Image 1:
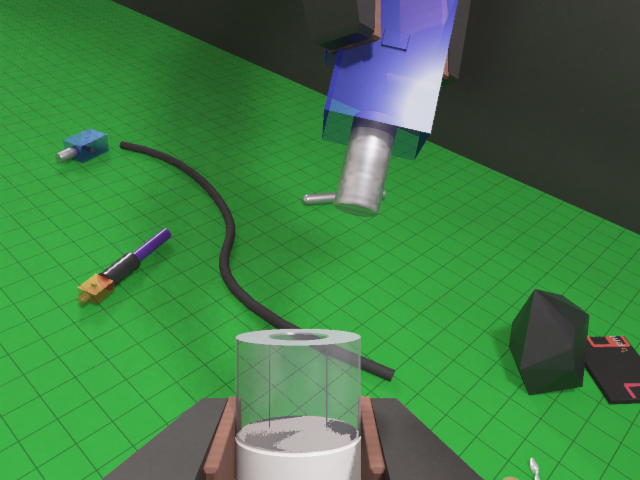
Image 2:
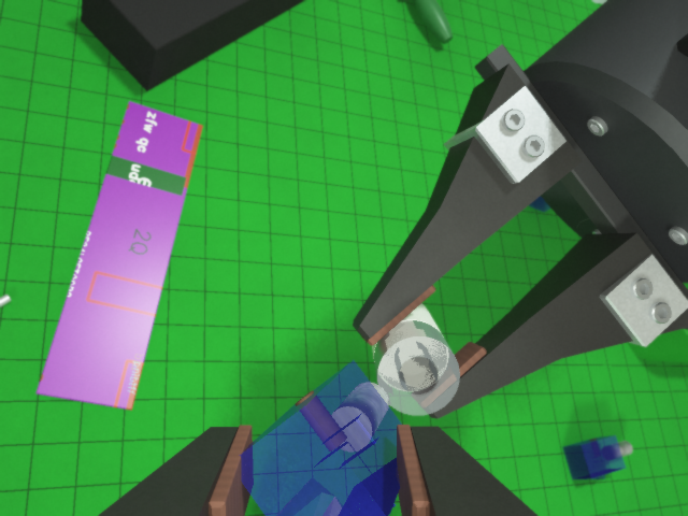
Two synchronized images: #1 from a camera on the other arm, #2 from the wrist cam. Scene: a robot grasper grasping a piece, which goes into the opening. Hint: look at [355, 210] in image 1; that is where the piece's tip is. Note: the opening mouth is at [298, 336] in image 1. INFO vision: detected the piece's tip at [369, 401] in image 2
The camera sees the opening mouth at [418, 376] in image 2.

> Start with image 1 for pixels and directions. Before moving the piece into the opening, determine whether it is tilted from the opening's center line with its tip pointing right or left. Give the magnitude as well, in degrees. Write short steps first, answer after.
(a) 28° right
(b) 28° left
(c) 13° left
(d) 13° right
Tip at [355, 210]
30 mm back along its center line: [391, 52]
If it were straight, that would be at [355, 37]
The difference has a component of 38.3 px right
At about 5.68 px/mm, that's 38.3 / 5.68 = 6.7 mm
Its tail end leans asin(6.7 / 30) = 13° that way, so its tip points left
=> c
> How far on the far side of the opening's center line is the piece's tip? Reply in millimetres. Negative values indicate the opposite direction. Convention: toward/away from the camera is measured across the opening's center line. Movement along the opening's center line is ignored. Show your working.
Image 1: tip at [355, 210], opening at [298, 336]
Image 2: tip at [369, 401], opening at [418, 376]
Let g be the gap along the axis, d the offset away from image 1's camera, and s the offset to the right in image 1
s ≈ 9.3 mm
In image 1 it looks 21.1 mm out along the axis: 0.99 g + 0.13 d - 0.01 s = 21.1
In image 2 it looks -10.8 mm across the axis (right is positive): -0.95 d - 0.31 s = -10.8
Solving: g = 20.3 mm, d = 8.3 mm
=> 8.3
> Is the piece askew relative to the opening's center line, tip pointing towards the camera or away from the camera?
Towards
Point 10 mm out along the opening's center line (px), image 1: [298, 271]
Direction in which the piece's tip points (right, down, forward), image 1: [-0.23, 0.96, -0.18]
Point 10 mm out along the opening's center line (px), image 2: [424, 392]
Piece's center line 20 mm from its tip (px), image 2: [344, 436]
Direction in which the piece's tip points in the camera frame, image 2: [0.25, -0.05, 0.97]
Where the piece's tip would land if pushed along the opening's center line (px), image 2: [365, 367]
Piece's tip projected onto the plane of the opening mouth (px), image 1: [355, 329]
